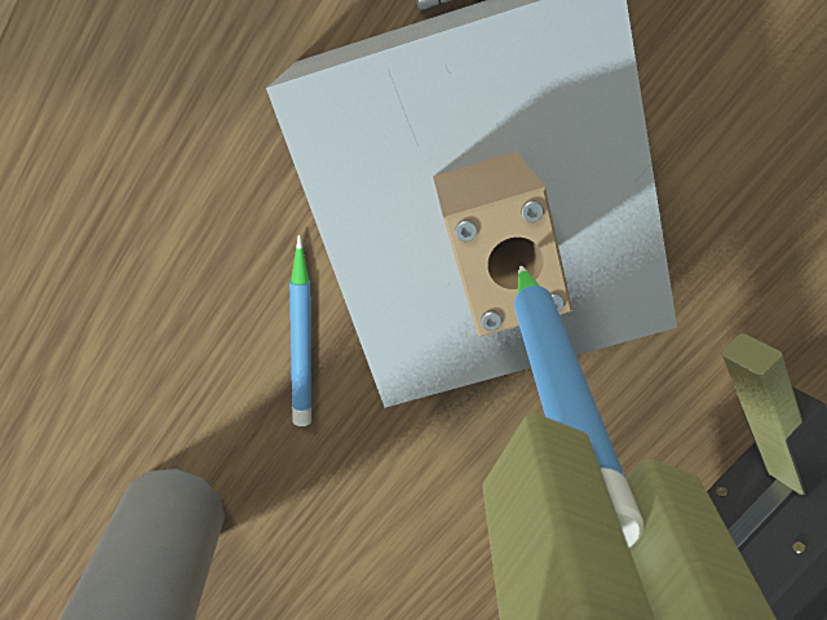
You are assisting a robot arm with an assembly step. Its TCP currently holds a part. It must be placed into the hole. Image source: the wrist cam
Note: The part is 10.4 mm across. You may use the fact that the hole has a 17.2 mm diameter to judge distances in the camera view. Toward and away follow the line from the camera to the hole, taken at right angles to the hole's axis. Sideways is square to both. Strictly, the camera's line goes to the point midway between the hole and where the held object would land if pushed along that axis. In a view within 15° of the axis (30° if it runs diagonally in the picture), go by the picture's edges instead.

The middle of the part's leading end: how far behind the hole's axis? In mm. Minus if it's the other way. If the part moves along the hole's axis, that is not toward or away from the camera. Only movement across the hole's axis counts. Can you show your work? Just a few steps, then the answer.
Leading end at [521, 267], hole at [515, 263]
Gap along the axis ≈ 5.9 mm
Pushed straight in, it lands at [517, 260]
Its miss has a component of 2.0 px toward the viewer
Scale that way ≈ 3.01 px/mm
Offset = 2.0 / 3.01 = 0.7 mm
Final answer: -0.7
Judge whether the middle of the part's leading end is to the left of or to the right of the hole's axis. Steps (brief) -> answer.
Leading end at [521, 267], hole at [515, 263]
Gap along the axis ≈ 5.9 mm
Pushed straight in, it lands at [517, 260]
Its miss has a component of 3.4 px to the right
Scale that way ≈ 3.32 px/mm
Offset = 3.4 / 3.32 = 1.0 mm
Final answer: Right
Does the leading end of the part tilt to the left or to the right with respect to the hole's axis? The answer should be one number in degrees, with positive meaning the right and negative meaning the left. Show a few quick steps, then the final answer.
Leading end at [521, 267]
50 mm back along its center line: [549, 350]
If it were straight, that would be at [558, 344]
The difference has a component of 10.4 px to the left
At about 4.32 px/mm, that's 10.4 / 4.32 = 2.4 mm
Its rear end leans asin(2.4 / 50) = 3° that way, so its leading end points to the right
Final answer: +3
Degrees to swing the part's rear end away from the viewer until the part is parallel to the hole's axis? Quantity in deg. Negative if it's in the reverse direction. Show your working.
If it were straight, the part would be seen about 24° from end-on
It's seen about 25° from end-on
Its rear end leans 25 - 24 = 1° away from the viewer, so its leading end points toward the viewer
Final answer: -1
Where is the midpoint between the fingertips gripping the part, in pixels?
[590, 483]
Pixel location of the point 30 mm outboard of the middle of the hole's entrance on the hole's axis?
[534, 303]
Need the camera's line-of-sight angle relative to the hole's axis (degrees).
23°
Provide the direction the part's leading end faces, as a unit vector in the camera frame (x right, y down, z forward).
[0.00, -0.45, 0.90]
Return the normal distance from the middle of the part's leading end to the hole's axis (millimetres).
1.2 mm
